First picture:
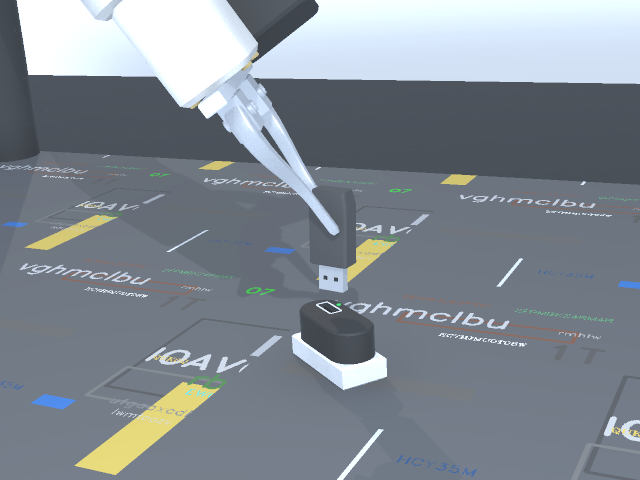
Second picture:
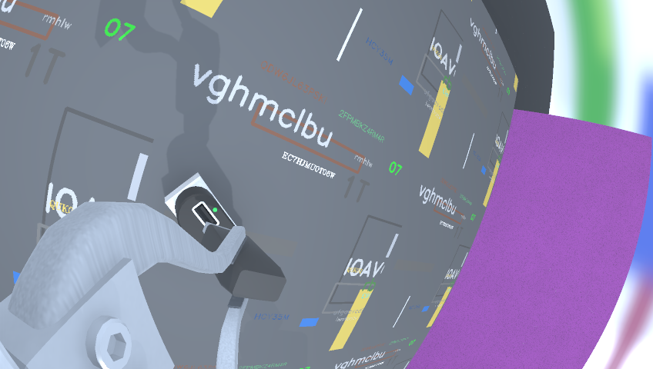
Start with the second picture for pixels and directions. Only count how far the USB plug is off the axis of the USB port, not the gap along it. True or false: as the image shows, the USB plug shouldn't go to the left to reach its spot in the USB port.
False

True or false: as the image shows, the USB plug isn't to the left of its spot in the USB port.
True

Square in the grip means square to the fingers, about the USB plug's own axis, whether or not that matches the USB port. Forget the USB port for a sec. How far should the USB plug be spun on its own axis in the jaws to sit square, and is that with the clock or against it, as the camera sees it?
29 degrees against the clock

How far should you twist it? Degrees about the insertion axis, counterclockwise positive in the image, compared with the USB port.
-31

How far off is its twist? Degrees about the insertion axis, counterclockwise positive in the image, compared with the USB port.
+31

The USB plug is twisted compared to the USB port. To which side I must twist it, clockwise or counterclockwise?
Clockwise

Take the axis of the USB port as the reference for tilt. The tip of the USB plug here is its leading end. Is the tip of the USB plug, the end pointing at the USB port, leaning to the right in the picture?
No

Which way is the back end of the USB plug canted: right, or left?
It's canted right.

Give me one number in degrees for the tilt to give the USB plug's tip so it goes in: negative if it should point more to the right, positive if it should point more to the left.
-3°

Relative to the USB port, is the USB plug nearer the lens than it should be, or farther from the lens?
Farther

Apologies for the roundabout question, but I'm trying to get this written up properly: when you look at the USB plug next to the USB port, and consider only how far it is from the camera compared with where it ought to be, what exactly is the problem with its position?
It's too far from the camera

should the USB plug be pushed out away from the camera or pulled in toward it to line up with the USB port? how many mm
pulled in toward the camera, 4 mm
